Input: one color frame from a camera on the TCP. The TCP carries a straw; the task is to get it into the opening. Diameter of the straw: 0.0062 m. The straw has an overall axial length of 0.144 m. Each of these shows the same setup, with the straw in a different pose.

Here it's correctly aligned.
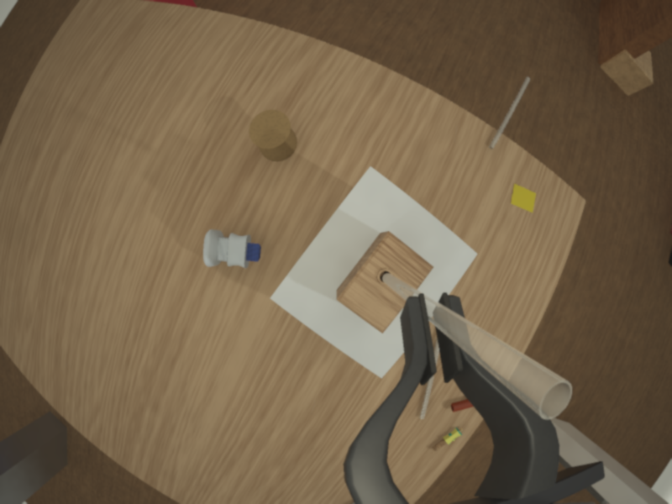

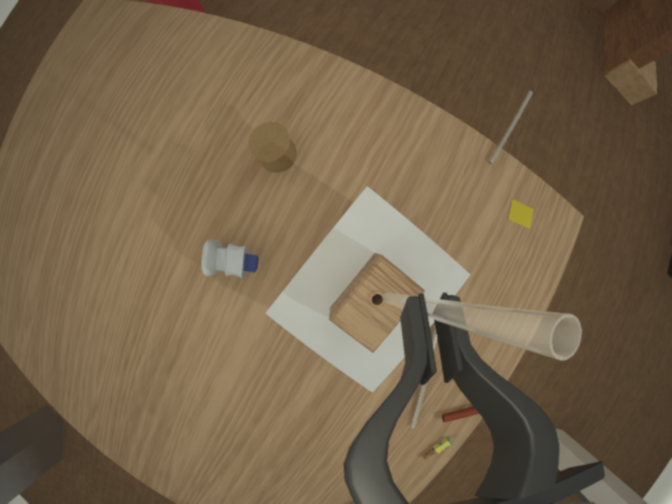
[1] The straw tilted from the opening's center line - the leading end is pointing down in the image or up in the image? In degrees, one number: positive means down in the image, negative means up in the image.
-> +8

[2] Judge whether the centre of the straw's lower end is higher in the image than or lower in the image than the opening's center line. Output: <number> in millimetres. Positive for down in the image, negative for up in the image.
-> -3.5

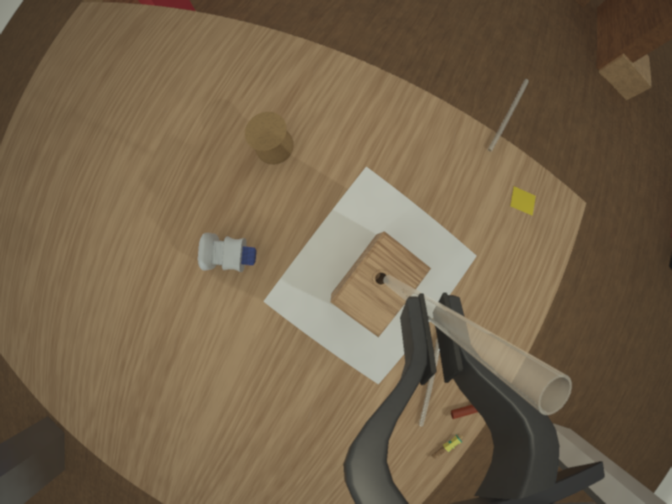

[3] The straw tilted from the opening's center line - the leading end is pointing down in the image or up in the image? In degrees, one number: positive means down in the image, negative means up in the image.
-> -1

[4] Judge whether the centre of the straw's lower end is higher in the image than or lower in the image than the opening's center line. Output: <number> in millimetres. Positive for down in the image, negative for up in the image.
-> +0.9

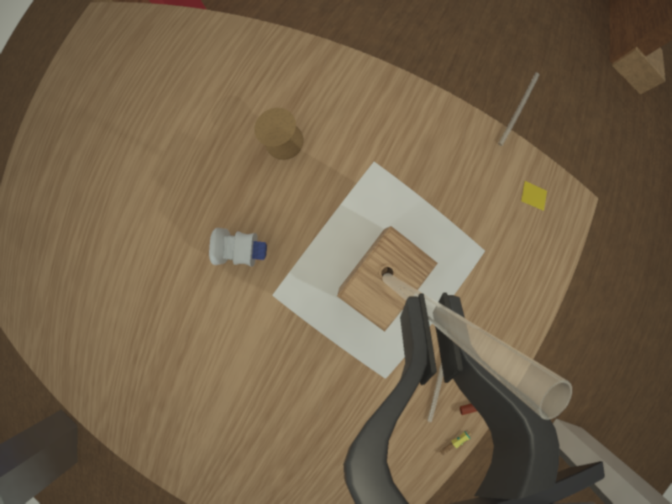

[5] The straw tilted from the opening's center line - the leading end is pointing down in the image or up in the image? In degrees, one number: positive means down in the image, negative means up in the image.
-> 0

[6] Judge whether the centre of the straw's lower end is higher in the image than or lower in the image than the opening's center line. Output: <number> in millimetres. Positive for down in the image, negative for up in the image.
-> +3.0

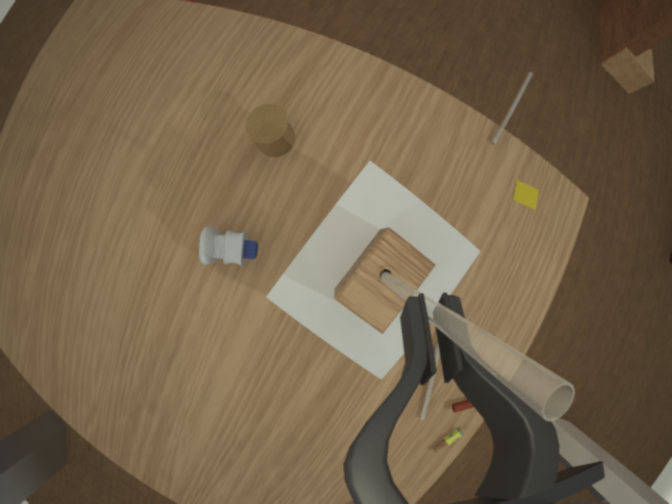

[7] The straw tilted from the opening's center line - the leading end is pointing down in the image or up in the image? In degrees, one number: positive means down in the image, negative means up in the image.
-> 0

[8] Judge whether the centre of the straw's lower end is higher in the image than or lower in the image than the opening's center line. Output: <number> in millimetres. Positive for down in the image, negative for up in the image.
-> +1.3

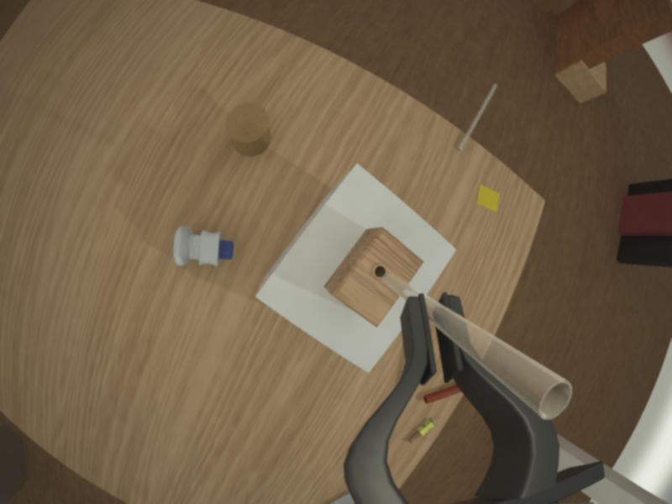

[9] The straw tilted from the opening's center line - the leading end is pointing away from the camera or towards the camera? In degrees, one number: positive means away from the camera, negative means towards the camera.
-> +10

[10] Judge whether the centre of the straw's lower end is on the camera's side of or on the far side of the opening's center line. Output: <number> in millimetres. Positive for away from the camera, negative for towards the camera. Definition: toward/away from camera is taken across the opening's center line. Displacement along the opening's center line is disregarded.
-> +1.3

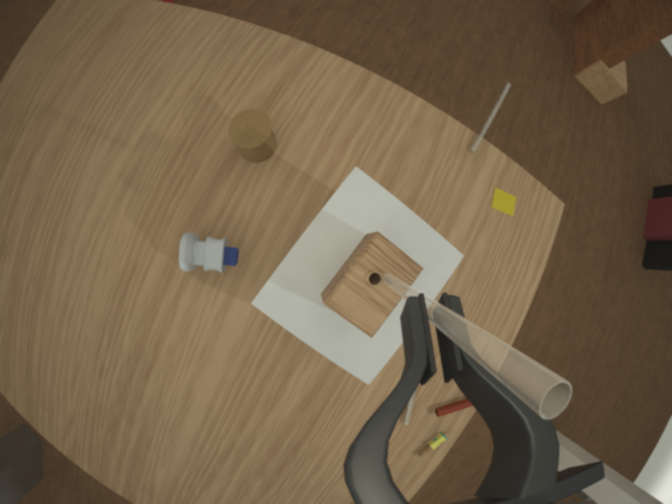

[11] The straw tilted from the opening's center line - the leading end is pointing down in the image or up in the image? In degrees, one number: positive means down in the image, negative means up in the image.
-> -1

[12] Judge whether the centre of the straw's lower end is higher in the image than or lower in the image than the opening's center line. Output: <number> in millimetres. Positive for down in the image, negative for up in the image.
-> -0.3

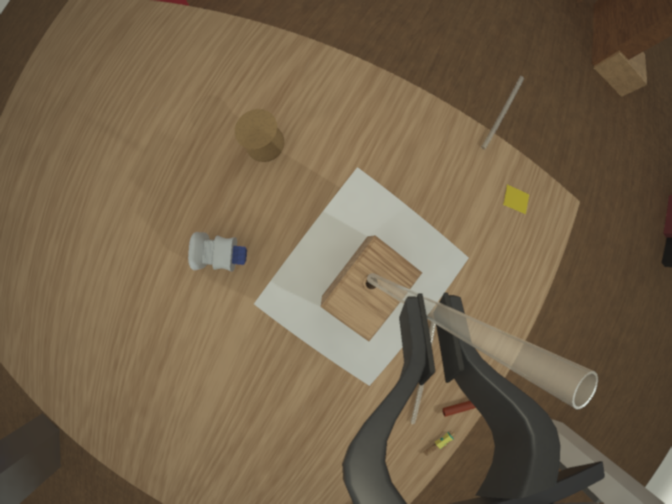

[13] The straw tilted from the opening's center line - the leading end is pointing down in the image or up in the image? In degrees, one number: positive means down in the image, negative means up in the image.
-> 0

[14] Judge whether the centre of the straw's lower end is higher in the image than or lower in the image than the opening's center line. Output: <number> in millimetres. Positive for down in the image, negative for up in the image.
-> -3.0
